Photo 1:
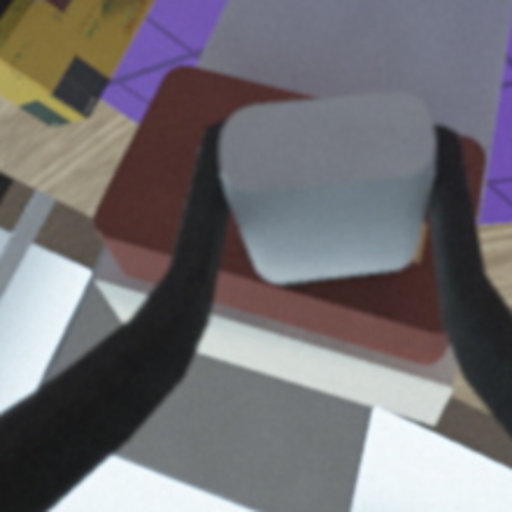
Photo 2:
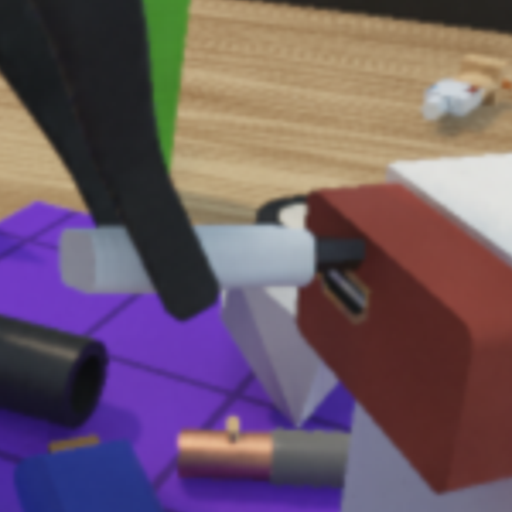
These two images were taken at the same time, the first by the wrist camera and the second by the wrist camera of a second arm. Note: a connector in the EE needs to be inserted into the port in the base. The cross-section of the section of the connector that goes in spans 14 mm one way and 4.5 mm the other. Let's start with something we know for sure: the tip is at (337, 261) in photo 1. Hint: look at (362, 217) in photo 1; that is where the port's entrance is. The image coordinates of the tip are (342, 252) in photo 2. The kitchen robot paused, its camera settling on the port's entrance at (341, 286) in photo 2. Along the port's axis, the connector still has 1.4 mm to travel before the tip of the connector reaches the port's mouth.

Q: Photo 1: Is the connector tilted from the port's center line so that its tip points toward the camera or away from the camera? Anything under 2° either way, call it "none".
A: Away

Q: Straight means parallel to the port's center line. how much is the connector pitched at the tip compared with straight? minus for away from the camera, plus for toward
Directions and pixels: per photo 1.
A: -5°

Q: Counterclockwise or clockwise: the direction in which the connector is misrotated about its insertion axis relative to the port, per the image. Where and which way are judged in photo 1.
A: counterclockwise

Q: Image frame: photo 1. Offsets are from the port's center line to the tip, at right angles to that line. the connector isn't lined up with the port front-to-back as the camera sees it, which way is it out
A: forward, toward the camera

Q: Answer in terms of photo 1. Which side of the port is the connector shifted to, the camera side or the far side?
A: The camera side, 6.1 mm.
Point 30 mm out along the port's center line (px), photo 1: (371, 103)
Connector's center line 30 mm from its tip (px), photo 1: (330, 177)
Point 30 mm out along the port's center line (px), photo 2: (149, 311)
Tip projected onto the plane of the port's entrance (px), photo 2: (350, 251)
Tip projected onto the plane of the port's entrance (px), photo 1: (337, 265)

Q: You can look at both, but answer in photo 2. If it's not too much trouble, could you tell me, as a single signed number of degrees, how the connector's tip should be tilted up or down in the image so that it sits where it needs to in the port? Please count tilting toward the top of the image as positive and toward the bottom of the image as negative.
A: +4°

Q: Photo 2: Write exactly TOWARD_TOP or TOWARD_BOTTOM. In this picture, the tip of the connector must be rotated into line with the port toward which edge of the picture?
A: TOWARD_TOP
